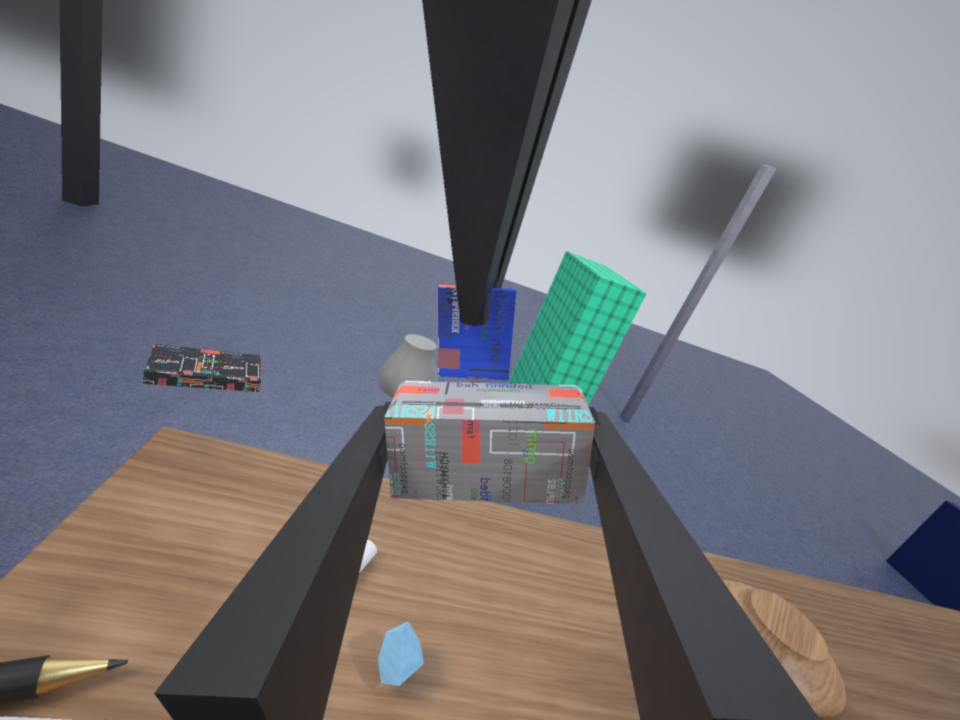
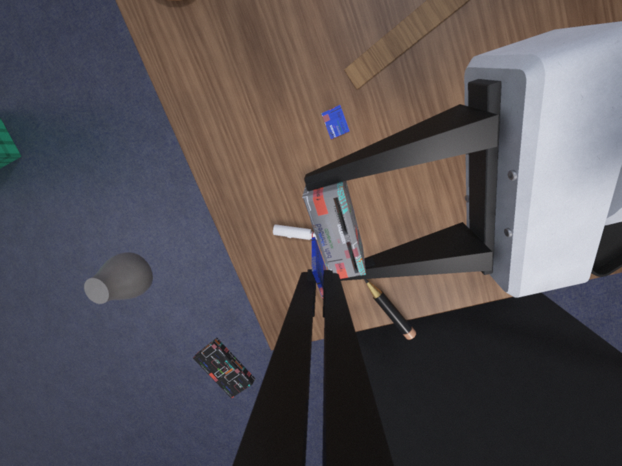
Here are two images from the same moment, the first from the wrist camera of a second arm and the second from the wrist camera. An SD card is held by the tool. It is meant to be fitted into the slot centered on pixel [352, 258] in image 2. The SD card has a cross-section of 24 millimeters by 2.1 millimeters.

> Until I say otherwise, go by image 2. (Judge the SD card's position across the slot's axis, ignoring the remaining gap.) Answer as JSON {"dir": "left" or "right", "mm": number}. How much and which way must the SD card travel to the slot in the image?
{"dir": "right", "mm": 20.3}
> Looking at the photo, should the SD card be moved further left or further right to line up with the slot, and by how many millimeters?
Further right, 20.3 mm
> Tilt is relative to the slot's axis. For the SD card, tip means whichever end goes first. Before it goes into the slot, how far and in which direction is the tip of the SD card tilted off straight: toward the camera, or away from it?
4° away from the camera
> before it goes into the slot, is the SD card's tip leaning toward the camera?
no
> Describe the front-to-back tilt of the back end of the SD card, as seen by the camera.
Leaning toward the camera
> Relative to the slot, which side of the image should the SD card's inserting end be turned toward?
Right
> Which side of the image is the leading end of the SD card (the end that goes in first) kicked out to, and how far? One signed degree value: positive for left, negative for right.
6°
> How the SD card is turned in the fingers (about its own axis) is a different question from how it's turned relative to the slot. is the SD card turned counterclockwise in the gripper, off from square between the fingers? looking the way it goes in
yes
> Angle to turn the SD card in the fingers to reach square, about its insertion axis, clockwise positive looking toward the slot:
+17°
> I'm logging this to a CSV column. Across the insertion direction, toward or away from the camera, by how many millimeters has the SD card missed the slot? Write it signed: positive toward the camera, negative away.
3.3
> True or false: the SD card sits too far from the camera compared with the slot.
False
